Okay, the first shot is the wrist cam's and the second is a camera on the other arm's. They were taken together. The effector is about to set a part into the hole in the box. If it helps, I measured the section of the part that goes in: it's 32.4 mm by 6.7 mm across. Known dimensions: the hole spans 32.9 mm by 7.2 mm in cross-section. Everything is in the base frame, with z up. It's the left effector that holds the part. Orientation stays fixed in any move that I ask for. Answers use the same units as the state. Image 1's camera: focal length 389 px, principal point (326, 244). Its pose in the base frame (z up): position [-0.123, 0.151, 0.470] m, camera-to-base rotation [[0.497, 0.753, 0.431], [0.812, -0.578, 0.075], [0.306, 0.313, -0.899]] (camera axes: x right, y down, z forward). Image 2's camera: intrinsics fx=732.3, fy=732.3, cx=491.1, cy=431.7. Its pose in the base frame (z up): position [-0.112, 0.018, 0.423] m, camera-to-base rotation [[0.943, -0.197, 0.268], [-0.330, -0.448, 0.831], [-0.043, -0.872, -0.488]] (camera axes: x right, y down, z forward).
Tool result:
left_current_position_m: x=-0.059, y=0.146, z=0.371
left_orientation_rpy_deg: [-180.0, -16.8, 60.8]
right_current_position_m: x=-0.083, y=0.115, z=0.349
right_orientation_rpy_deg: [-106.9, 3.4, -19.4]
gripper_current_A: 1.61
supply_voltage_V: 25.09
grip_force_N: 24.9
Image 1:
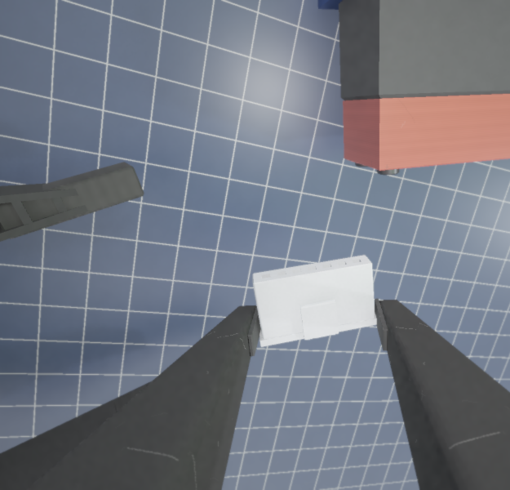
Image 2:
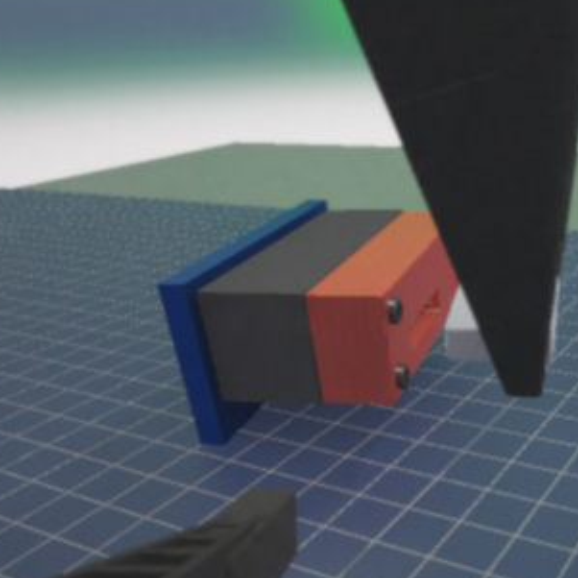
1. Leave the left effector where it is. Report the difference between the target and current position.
x=0.000, y=0.000, z=0.000
